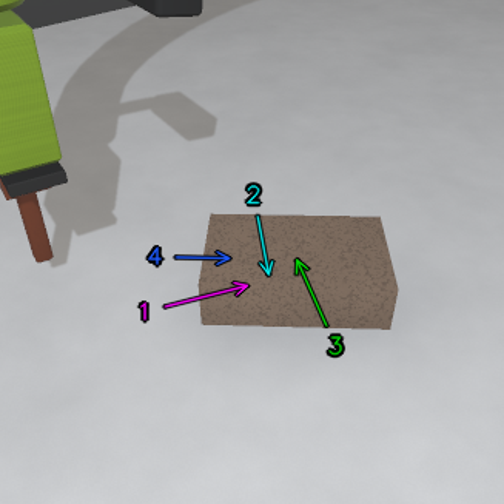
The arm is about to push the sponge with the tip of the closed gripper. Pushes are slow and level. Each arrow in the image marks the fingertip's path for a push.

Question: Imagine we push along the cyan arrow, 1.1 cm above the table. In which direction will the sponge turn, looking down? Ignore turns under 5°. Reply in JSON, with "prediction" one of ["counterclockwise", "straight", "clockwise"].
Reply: {"prediction": "counterclockwise"}
